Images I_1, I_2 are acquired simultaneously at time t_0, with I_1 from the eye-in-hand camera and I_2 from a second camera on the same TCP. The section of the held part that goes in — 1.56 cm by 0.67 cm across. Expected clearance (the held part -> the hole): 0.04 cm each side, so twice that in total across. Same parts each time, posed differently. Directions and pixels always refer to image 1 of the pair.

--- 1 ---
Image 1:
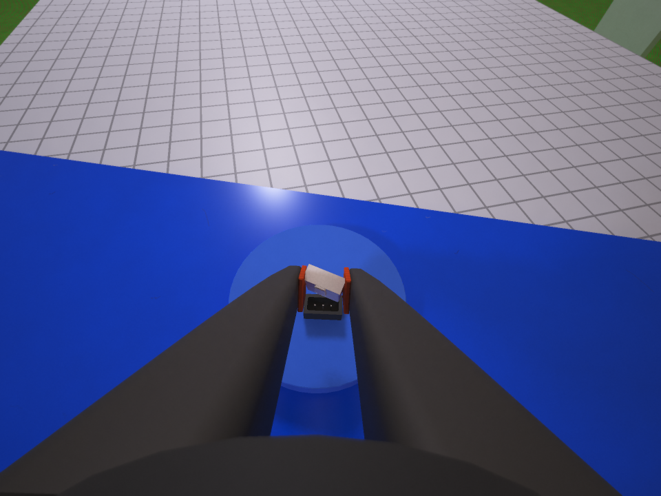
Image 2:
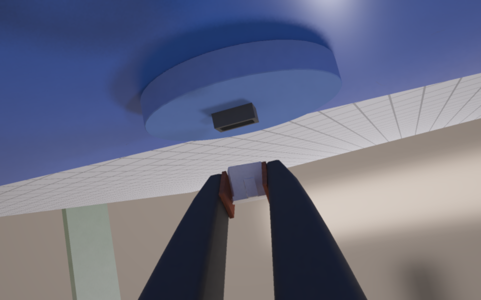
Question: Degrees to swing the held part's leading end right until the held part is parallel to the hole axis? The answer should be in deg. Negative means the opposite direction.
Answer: -3

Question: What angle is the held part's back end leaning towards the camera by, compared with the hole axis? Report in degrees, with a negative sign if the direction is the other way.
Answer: 12

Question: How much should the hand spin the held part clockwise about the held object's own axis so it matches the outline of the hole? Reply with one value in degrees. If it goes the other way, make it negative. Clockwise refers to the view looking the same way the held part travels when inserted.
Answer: -21

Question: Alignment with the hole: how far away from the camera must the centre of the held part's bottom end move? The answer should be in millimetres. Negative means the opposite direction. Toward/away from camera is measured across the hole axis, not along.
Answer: 1.7

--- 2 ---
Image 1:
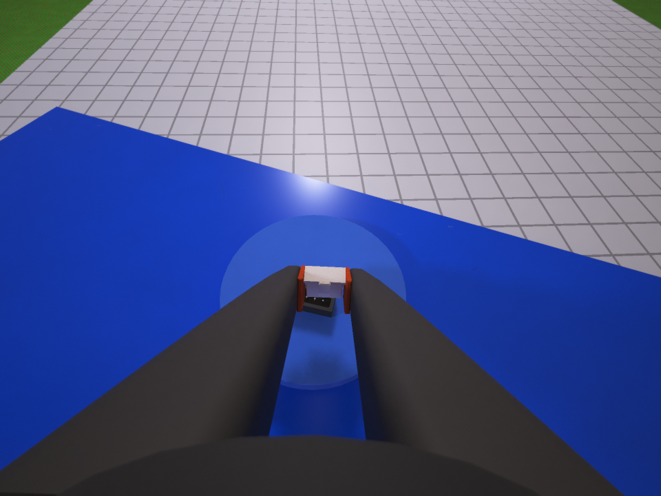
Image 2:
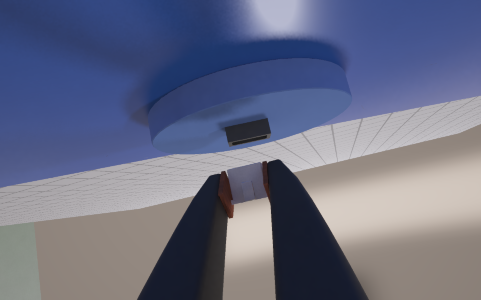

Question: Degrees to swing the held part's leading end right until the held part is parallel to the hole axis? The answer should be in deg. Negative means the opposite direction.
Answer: 0

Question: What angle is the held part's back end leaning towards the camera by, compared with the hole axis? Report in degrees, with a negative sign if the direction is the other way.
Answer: 0

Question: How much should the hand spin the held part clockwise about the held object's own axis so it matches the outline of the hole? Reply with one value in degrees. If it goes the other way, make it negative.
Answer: 11

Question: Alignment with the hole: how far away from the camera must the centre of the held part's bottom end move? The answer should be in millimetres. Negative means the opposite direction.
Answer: 2.2
